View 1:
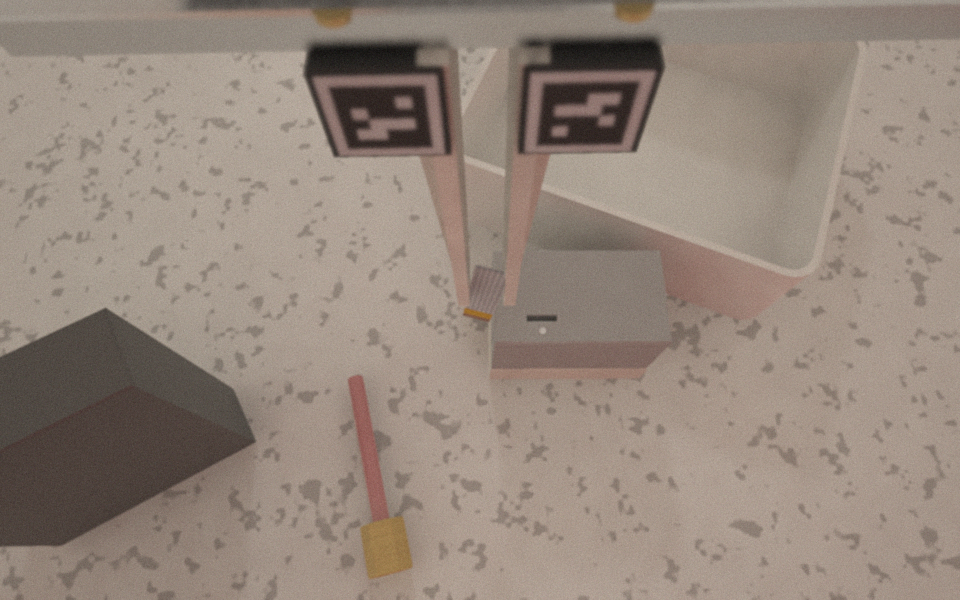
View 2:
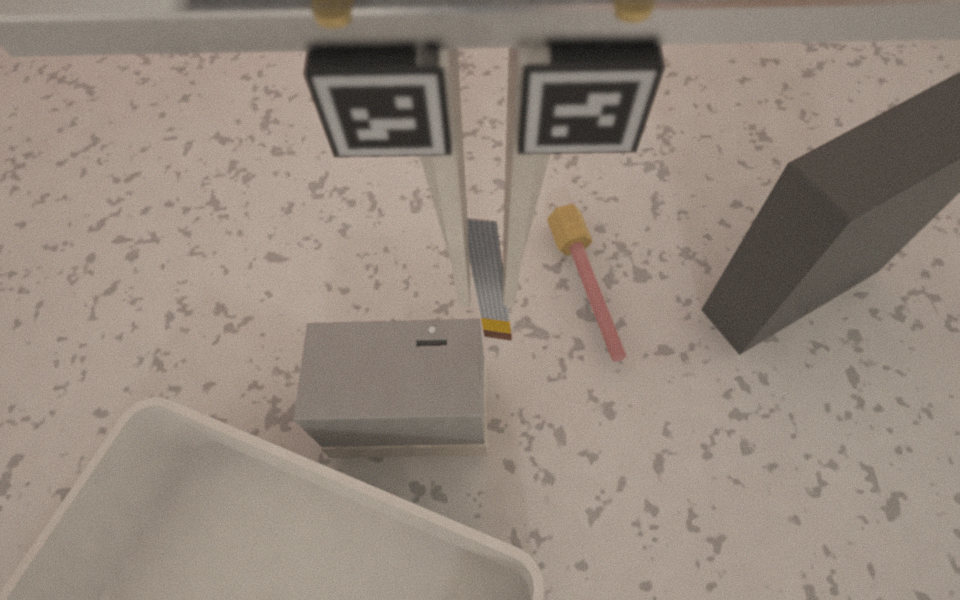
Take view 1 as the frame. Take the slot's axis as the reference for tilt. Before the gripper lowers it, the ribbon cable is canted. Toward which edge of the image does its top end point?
Right
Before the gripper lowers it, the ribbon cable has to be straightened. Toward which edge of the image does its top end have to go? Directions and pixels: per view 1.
Left
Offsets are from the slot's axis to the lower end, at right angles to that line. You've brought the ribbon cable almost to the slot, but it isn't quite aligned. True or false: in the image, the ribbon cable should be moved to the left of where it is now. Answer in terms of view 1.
False
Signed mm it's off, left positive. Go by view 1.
19.6 mm
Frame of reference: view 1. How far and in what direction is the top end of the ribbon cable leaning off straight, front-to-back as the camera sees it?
6.9° toward the camera
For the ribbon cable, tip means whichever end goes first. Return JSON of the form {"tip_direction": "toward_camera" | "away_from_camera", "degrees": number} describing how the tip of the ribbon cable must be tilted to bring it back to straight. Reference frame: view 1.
{"tip_direction": "toward_camera", "degrees": 6.9}
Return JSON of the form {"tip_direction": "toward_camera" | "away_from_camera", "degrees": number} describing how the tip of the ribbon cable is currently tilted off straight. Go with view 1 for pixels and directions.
{"tip_direction": "away_from_camera", "degrees": 6.9}
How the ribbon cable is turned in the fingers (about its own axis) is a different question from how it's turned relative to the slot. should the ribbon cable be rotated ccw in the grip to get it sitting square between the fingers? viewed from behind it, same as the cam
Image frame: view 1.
yes
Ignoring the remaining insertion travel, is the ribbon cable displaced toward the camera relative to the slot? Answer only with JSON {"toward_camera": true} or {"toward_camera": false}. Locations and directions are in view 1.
{"toward_camera": true}
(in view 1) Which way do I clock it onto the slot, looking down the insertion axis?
Counterclockwise
